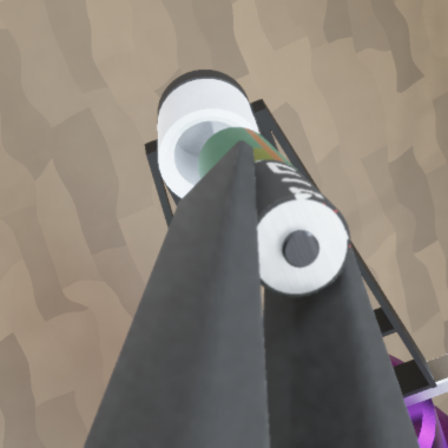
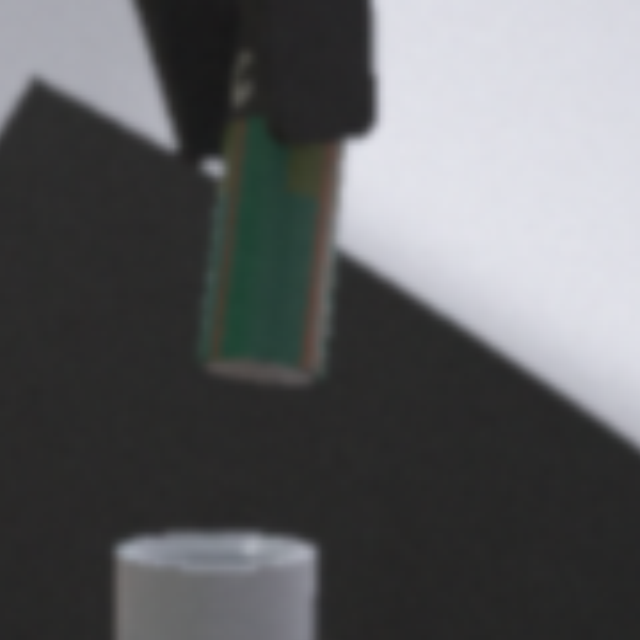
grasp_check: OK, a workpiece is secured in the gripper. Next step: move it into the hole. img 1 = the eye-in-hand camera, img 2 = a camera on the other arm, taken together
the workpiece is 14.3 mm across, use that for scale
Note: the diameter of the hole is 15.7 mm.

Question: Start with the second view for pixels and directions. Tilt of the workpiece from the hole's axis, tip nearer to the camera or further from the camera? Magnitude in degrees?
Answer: nearer, 9.7°
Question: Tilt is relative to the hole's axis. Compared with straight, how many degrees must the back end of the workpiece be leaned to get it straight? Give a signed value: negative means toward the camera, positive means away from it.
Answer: -9.7°
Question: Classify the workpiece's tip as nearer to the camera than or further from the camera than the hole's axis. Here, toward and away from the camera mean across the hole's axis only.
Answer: further
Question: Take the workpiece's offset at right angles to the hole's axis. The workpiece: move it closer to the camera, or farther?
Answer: Closer
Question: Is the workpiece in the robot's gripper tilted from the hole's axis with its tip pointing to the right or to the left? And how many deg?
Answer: left, 7.1°
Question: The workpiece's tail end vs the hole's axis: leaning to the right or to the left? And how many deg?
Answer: right, 7.1°
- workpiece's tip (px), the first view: (235, 163)
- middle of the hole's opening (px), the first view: (211, 158)
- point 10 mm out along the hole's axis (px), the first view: (214, 178)
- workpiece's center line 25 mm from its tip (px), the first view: (262, 198)
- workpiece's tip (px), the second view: (259, 372)
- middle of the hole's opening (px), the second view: (215, 550)
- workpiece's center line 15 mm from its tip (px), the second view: (274, 247)
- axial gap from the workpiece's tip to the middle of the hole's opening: 20 mm
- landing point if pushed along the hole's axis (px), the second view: (259, 541)
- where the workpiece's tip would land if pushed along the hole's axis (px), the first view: (226, 125)
